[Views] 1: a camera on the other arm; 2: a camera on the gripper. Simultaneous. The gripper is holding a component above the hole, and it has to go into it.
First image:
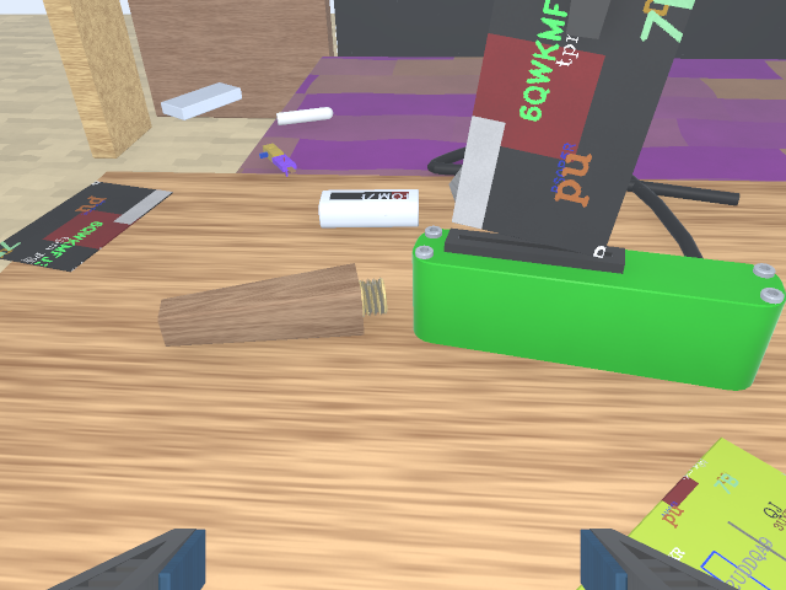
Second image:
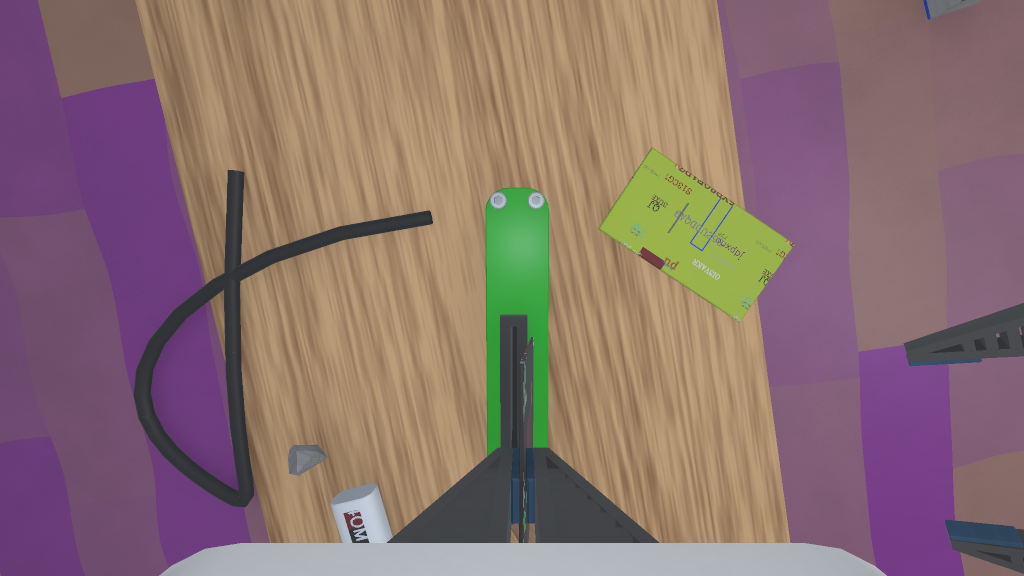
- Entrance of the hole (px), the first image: (533, 245)
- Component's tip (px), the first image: (525, 239)
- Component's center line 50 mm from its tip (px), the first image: (563, 100)
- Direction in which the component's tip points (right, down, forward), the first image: [-0.12, 0.81, 0.58]
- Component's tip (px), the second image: (532, 404)
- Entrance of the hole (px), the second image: (513, 392)
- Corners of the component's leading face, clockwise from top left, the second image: (531, 340), (533, 340), (533, 469), (530, 469)
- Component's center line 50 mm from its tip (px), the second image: (527, 441)
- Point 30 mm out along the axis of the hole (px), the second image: (512, 421)
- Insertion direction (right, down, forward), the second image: [0.00, -0.09, 1.00]
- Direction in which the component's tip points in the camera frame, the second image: [0.05, 0.05, 1.00]
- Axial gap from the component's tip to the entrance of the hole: 7 mm
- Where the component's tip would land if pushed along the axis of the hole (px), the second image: (531, 398)
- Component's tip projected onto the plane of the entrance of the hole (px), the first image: (523, 255)
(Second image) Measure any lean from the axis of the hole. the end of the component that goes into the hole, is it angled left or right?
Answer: right
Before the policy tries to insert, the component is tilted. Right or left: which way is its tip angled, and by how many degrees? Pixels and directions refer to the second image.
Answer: Right, 2.7 degrees
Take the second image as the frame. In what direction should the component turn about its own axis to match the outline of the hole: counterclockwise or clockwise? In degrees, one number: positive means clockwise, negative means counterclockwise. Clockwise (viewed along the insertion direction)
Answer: 0.0
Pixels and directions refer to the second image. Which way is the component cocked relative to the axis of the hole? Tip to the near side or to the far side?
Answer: Far side
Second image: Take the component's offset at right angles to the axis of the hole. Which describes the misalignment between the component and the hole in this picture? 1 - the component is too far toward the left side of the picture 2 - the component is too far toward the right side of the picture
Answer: 2
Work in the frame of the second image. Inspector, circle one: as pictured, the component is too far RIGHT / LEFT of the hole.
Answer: Right
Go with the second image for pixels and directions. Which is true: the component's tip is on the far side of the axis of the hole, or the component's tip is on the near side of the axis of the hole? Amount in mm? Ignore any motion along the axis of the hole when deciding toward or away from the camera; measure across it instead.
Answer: Far side, 3 mm
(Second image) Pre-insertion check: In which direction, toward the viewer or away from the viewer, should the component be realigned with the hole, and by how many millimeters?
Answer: Toward the viewer, 3 mm
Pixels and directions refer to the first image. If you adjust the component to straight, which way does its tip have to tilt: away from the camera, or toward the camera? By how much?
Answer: Away from the camera, 2.3 degrees
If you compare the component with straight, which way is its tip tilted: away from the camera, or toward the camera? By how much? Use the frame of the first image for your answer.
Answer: Toward the camera, 2.3 degrees
